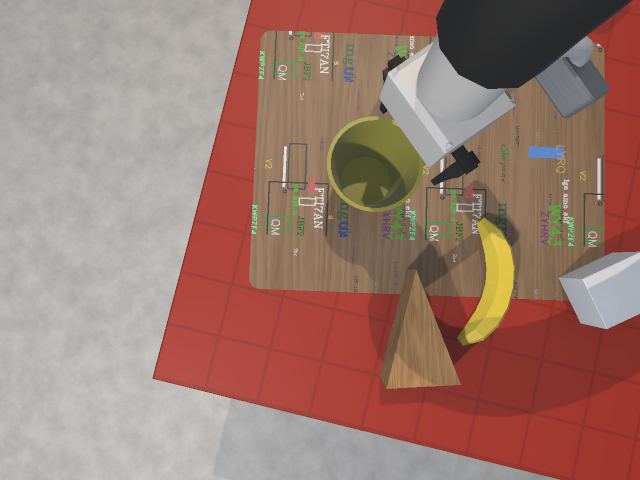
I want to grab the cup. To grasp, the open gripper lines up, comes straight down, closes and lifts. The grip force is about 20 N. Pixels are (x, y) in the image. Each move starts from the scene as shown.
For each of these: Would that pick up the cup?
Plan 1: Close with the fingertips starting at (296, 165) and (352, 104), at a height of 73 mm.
No
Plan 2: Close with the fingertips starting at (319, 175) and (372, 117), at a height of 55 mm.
No
